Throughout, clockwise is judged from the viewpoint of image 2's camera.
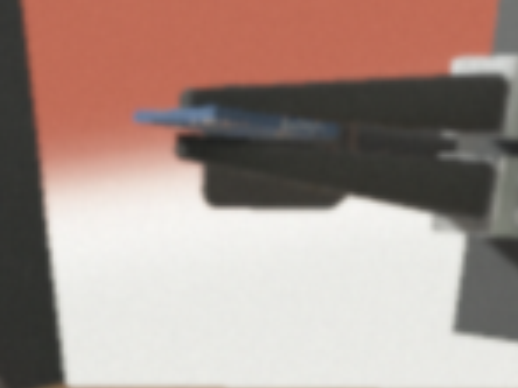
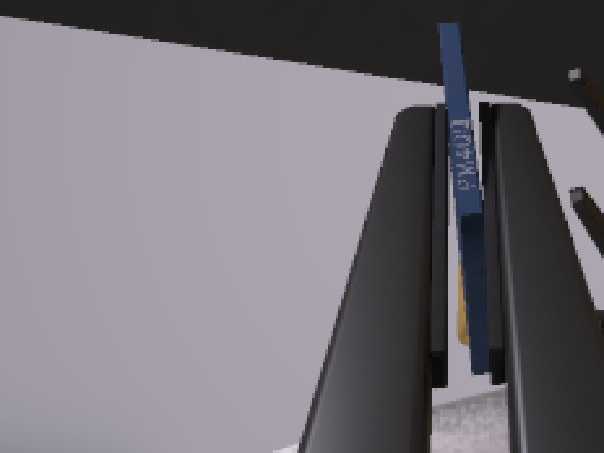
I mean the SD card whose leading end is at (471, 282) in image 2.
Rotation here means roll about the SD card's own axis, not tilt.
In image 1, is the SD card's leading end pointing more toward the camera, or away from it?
Toward
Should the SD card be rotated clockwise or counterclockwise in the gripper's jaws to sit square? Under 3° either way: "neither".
Clockwise
